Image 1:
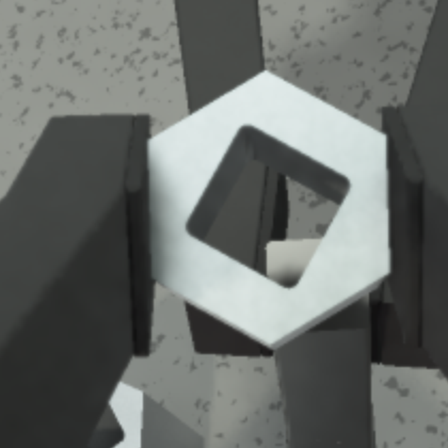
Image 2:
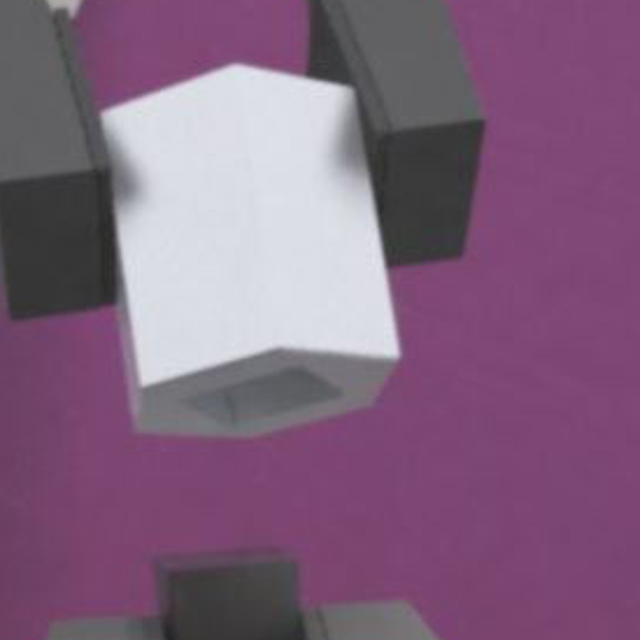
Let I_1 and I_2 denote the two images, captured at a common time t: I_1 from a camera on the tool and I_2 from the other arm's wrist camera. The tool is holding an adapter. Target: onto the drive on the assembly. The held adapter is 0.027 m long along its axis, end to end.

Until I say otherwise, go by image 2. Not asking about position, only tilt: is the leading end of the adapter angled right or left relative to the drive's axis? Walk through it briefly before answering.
Leading end at [263, 397]
20 mm back along its center line: [232, 203]
If it were straight, that would be at [249, 185]
The difference has a component of 17.1 px left
At about 10.34 px/mm, that's 17.1 / 10.34 = 1.7 mm
Its back end leans asin(1.7 / 20) = 5° that way, so its leading end points right
Final answer: Right
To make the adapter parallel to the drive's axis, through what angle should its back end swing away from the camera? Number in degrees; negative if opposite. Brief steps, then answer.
If it were straight, the adapter would be seen about 88° from end-on
It's seen about 106° from end-on
Its back end leans 106 - 88 = 18° away from the camera, so its leading end points toward the camera
Final answer: -18
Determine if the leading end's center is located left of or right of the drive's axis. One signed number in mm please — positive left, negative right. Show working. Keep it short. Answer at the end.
Leading end at [263, 397], drive at [223, 557]
Gap along the axis ≈ 15.3 mm
Pushed straight on, it lands at [273, 554]
Its miss has a component of 50.7 px right
Scale that way ≈ 10.16 px/mm
Offset = 50.7 / 10.16 = 5.0 mm
Final answer: -5.0
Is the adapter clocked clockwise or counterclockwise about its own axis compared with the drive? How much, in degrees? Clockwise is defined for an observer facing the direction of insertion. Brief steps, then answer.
Across its leading end, its midline runs from [142, 431] to [391, 362]
Matched to the drive, that would run from [127, 412] to [395, 383]
So it's rolled about 32° clockwise
Final answer: Clockwise, 32 degrees
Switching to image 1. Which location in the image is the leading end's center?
[271, 230]
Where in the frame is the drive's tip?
[317, 284]
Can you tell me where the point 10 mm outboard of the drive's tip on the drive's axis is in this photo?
[314, 252]
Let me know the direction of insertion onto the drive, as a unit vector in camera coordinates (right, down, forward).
[0.08, 0.45, 0.89]
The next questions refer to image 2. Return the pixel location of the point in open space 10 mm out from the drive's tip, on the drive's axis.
[215, 456]
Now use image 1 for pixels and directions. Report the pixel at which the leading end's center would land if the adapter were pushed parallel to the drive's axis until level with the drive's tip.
[278, 280]
